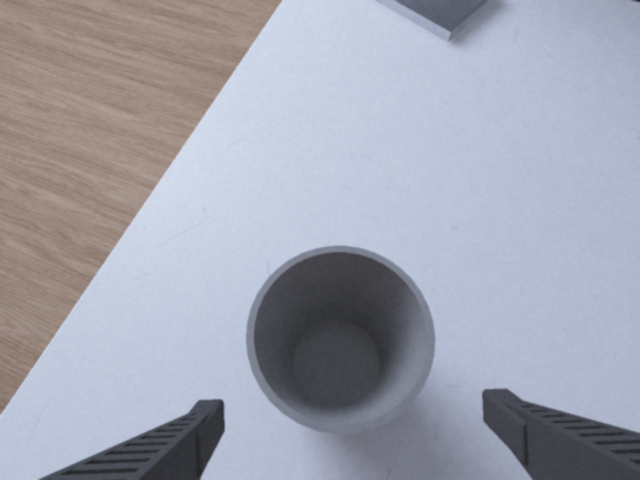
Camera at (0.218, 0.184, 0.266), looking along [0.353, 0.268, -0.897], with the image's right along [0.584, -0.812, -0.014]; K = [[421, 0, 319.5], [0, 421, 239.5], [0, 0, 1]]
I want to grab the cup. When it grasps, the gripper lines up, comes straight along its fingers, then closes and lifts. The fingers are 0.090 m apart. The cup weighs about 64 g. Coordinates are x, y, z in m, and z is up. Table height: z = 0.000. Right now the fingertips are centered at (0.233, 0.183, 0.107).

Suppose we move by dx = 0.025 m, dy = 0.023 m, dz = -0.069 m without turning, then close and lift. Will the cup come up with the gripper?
Yes.

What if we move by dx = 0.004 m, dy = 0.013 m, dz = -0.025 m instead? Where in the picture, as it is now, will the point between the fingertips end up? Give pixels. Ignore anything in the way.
(329, 386)

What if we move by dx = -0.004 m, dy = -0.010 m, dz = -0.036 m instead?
(364, 441)

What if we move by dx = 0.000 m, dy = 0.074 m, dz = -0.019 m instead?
(210, 308)

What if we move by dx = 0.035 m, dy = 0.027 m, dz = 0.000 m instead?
(345, 291)
